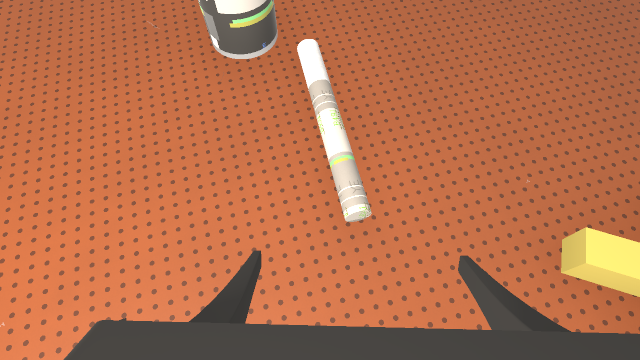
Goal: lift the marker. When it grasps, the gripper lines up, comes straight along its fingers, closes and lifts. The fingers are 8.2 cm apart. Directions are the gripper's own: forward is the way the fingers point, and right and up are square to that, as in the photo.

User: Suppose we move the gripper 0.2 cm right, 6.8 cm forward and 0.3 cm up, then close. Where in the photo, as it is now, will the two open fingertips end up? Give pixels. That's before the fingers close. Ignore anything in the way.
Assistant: [284, 195] and [423, 199]

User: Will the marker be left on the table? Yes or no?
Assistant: No

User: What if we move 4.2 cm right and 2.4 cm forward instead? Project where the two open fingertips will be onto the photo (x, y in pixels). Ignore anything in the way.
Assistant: [357, 234] and [529, 238]

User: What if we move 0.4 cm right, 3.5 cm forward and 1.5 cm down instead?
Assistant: [280, 249] and [438, 253]
